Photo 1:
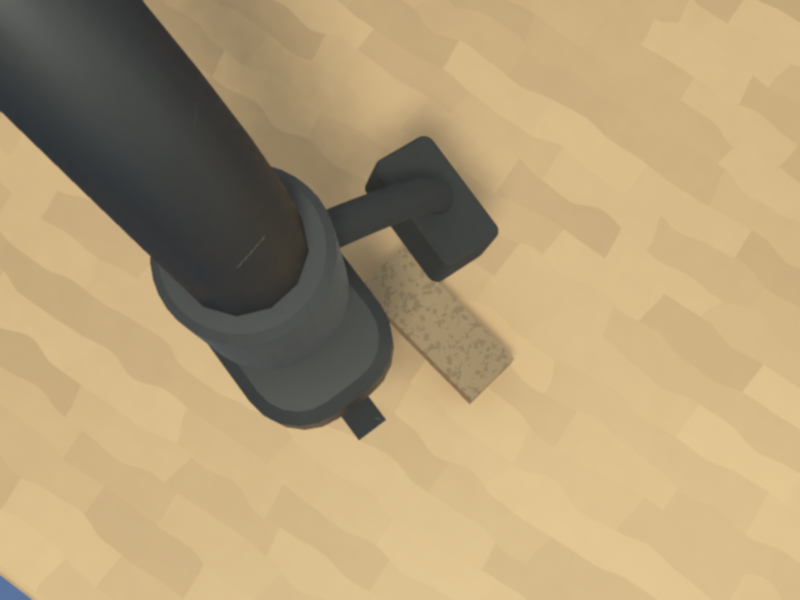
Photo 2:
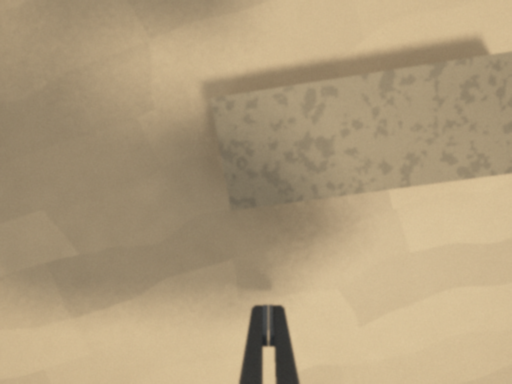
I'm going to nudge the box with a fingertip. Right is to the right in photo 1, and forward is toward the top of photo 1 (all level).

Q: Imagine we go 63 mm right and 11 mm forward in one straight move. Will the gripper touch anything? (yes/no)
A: yes
